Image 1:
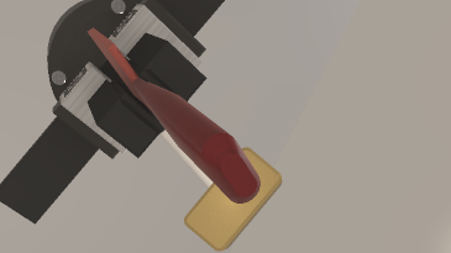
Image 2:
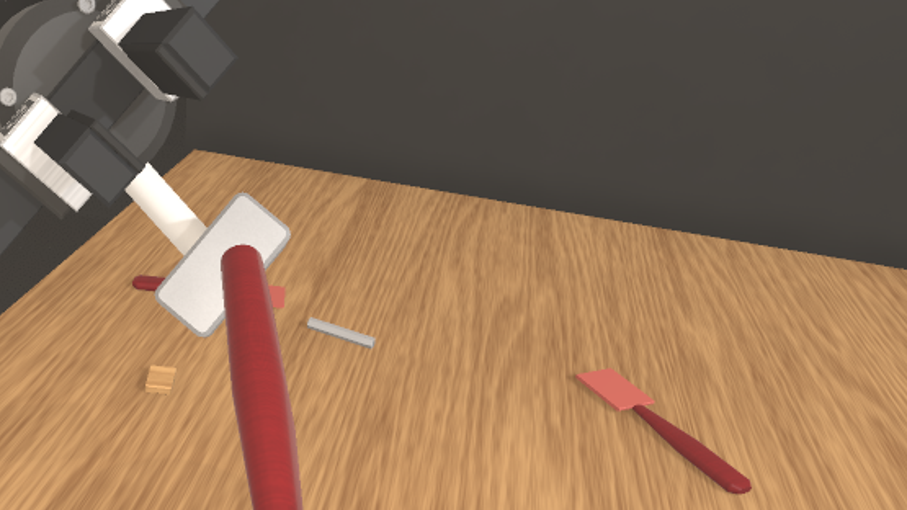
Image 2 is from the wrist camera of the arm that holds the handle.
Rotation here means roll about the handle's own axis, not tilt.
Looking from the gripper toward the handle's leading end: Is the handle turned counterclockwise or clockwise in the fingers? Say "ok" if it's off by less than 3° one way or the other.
Counterclockwise

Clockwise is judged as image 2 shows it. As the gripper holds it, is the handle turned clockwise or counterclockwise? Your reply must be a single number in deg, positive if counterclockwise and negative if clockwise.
13
